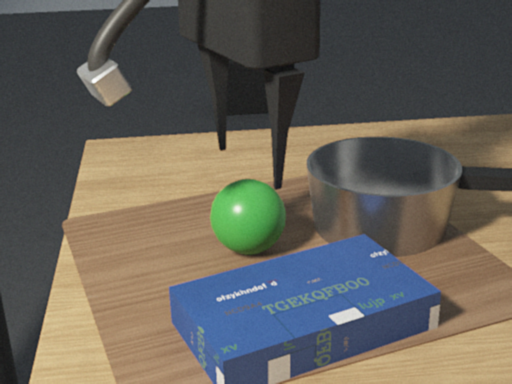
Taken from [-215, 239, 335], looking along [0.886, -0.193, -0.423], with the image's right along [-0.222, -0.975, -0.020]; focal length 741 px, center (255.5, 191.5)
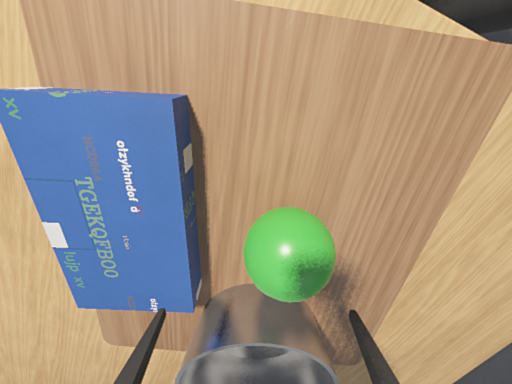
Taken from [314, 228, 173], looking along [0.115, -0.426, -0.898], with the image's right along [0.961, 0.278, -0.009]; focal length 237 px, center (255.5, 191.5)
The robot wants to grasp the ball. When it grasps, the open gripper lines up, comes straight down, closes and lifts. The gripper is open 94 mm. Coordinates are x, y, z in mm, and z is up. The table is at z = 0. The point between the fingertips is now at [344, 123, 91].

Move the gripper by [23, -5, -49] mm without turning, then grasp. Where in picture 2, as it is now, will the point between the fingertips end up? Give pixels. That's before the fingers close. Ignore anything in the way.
[286, 261]

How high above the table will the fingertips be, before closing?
42 mm

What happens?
It's held firmly, and lifts cleanly.

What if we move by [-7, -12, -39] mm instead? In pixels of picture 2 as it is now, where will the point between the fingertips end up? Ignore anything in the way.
[242, 269]

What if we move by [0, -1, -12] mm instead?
[256, 293]
